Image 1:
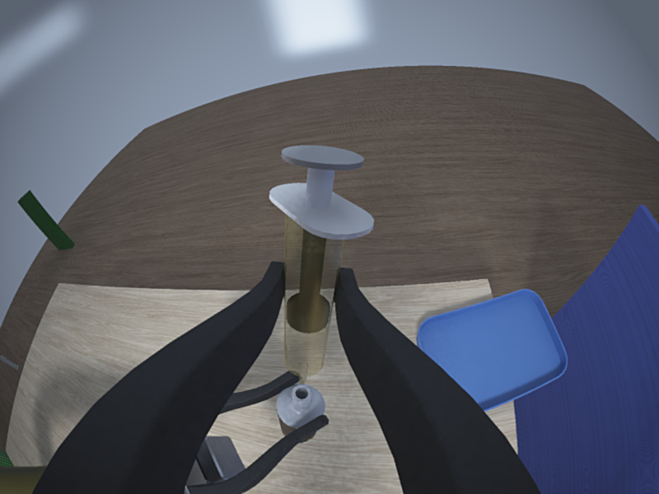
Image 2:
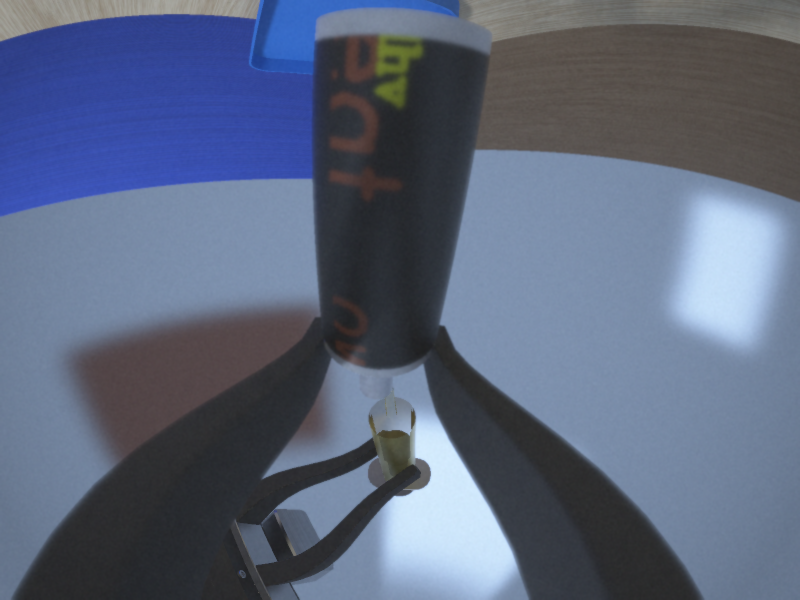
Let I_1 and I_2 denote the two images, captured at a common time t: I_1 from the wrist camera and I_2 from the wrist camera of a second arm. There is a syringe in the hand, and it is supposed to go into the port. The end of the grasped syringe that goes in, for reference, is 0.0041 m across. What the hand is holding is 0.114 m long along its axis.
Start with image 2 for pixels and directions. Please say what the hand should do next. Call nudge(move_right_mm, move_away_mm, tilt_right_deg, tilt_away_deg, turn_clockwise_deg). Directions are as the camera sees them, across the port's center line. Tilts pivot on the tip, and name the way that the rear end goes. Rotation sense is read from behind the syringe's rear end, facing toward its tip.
nudge(-4.2, -2.9, -7, -5, 0)
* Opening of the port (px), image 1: (301, 393)
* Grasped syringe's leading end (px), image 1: (302, 381)
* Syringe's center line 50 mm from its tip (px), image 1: (307, 320)
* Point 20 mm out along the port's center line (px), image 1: (302, 380)
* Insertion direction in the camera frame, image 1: [-0.11, 0.76, 0.64]
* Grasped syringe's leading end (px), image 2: (388, 389)
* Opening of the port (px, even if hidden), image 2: (376, 386)
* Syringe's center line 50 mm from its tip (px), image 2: (395, 444)
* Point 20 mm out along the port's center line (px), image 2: (374, 417)
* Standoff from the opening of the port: 5 mm
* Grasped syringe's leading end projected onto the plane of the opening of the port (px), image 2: (389, 380)
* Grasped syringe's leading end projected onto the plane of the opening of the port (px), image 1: (302, 384)
